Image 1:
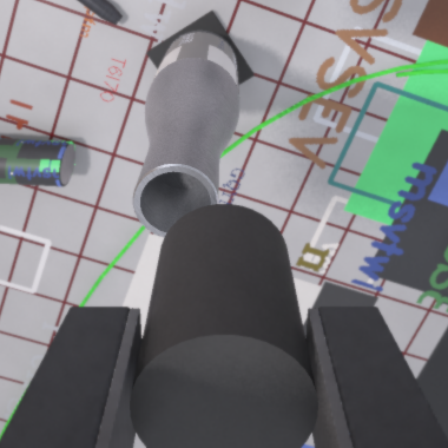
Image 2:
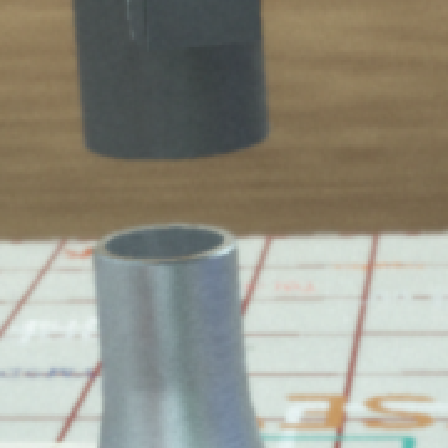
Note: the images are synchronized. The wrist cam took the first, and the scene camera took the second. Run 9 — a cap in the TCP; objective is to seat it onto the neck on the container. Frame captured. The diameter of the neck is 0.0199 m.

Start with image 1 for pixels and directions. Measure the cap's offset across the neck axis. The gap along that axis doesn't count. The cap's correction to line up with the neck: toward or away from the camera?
Away
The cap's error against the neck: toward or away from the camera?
Toward
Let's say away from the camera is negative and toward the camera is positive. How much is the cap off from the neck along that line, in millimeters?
+1.6 mm
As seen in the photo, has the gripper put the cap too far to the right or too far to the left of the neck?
It has put it too far to the right.
